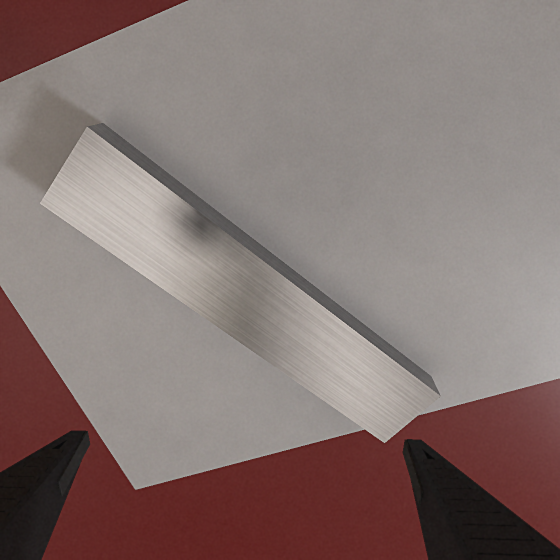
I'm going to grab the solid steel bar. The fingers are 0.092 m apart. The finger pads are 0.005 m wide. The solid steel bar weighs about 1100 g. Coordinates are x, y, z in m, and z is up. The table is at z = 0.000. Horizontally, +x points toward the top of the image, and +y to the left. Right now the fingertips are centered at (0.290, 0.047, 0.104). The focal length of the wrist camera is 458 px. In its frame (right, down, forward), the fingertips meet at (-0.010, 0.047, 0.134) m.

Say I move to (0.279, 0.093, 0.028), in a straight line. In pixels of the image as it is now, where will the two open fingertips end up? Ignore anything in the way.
(59, 335) and (261, 340)

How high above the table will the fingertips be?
0.028 m

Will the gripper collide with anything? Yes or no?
No

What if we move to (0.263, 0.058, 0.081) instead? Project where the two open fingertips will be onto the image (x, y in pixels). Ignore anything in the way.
(99, 447) and (352, 454)

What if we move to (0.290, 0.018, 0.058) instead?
(214, 351) and (453, 357)

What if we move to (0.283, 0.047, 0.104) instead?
(93, 454) and (401, 463)

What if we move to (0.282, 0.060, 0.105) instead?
(51, 457) and (358, 465)
